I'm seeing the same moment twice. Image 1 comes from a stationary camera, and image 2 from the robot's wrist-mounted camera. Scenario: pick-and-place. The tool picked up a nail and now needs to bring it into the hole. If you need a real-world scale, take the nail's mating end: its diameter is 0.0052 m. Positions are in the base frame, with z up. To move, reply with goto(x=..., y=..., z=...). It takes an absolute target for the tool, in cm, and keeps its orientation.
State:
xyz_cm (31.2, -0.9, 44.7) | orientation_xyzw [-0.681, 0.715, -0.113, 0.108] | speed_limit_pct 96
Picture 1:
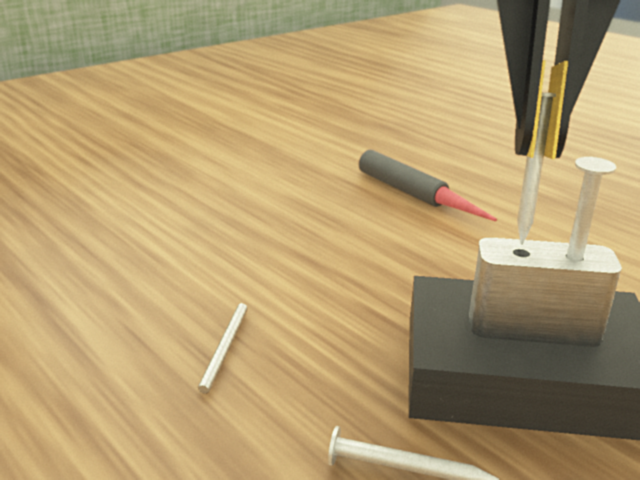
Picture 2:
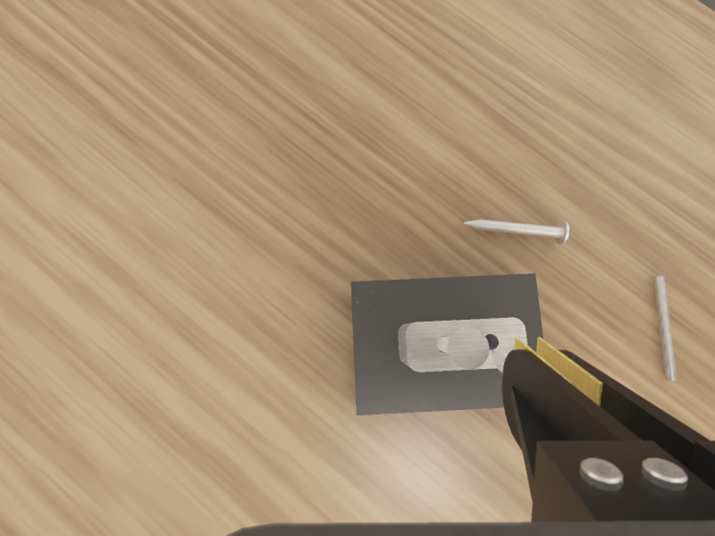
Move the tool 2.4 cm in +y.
goto(x=31.2, y=1.5, z=44.7)
